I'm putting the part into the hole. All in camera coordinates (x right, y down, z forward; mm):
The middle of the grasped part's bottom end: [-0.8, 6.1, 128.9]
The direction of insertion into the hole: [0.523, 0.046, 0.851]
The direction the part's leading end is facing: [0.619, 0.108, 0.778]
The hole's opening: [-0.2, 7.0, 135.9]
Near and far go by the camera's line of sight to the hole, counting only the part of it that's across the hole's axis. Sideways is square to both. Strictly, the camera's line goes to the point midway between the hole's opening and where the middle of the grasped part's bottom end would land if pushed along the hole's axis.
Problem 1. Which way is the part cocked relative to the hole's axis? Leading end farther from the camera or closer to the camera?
Closer
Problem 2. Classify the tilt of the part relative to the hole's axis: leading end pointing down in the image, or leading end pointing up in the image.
Down
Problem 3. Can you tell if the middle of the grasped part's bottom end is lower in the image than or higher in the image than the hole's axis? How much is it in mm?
Higher, 1 mm
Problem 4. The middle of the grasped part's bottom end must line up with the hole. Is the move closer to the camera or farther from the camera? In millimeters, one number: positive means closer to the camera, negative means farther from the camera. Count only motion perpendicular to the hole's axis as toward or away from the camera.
-3
